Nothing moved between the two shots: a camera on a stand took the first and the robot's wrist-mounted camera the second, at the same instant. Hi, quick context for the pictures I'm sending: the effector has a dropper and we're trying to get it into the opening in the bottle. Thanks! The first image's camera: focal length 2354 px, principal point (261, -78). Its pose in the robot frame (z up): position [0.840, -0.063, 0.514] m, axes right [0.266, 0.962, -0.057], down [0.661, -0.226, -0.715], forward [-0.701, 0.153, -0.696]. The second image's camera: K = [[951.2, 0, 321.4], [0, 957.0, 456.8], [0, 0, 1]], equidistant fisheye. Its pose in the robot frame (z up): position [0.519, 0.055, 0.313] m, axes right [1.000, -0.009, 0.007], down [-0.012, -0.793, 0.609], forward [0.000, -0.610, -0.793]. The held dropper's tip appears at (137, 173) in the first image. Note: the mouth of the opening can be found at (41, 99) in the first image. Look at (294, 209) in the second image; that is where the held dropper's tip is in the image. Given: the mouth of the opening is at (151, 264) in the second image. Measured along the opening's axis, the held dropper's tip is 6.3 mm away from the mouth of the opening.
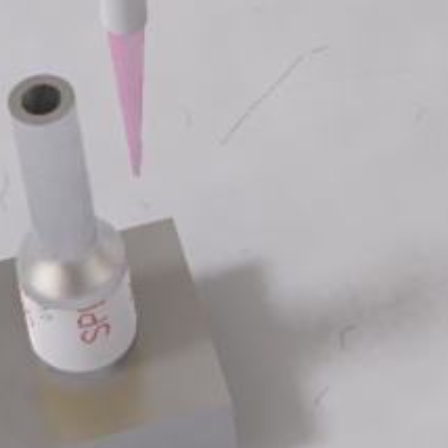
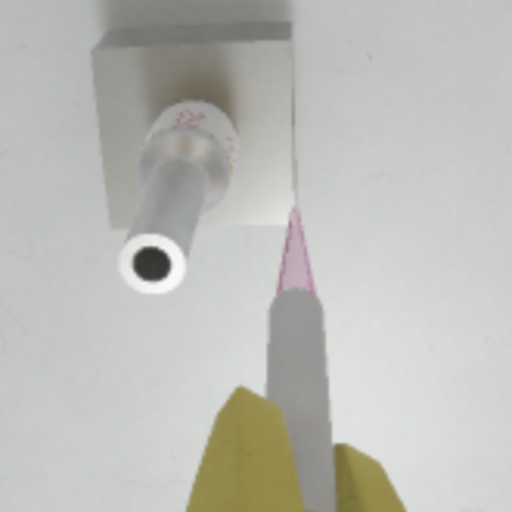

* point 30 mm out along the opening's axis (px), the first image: (24, 7)
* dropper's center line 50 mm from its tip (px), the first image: (124, 15)
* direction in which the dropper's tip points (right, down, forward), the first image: [0.01, 0.71, 0.71]
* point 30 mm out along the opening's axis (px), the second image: (130, 330)
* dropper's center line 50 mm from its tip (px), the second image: (296, 315)
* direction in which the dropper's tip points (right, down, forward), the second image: [-0.03, -0.58, 0.82]
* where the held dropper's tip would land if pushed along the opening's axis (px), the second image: (295, 198)
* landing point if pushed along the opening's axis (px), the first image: (139, 192)

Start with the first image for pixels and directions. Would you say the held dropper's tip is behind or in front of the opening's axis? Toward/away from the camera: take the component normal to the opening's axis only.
in front

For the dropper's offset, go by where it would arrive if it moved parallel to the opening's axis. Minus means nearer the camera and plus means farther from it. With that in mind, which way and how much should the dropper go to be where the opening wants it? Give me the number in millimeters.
+31.6 mm

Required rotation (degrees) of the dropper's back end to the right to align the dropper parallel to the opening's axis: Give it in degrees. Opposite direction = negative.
-2.4
